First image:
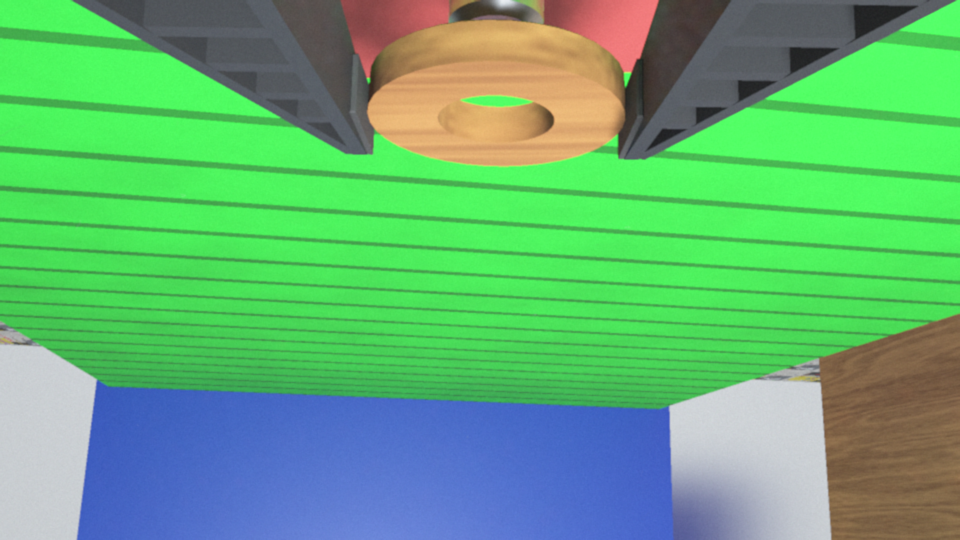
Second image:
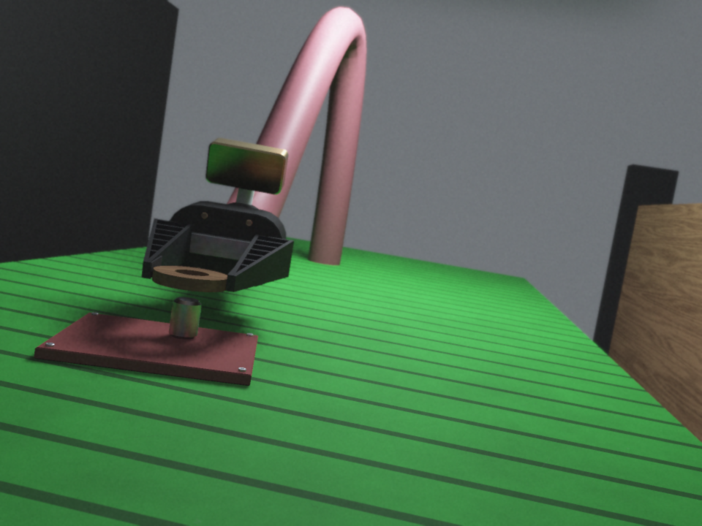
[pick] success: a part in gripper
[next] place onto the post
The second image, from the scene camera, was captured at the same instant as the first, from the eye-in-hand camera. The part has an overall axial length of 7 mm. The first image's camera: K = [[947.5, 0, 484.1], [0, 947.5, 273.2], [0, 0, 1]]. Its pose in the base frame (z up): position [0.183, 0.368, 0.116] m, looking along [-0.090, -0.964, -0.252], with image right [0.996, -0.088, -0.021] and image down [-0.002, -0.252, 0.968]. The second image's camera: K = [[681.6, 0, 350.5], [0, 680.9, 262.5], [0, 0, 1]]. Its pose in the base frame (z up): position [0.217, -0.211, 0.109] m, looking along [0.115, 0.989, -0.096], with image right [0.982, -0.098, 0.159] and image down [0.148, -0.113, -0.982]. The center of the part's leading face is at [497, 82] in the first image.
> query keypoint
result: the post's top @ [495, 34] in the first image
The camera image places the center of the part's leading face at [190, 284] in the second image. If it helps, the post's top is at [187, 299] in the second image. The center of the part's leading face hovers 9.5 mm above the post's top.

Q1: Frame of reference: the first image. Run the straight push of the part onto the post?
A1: Yes. It's lined up and straight, so slide it straight on.
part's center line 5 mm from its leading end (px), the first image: [496, 108]
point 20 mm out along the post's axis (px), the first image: [493, 136]
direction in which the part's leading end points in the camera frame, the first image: [0.03, -0.97, 0.25]
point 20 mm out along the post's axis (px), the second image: [192, 267]
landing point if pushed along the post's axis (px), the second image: [188, 299]
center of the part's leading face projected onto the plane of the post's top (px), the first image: [497, 35]
